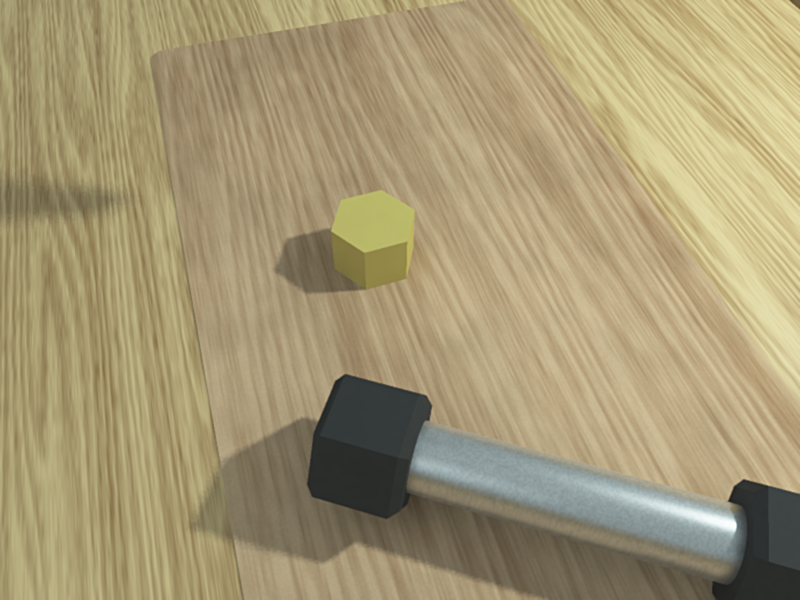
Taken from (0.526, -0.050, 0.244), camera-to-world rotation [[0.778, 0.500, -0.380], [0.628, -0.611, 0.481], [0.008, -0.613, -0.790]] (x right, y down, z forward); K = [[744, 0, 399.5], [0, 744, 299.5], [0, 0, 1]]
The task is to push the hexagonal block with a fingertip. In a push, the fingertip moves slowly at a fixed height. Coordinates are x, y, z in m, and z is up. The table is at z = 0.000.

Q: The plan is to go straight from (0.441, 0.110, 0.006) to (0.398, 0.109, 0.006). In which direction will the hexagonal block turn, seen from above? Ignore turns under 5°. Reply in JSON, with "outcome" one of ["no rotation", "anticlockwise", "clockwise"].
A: {"outcome": "no rotation"}
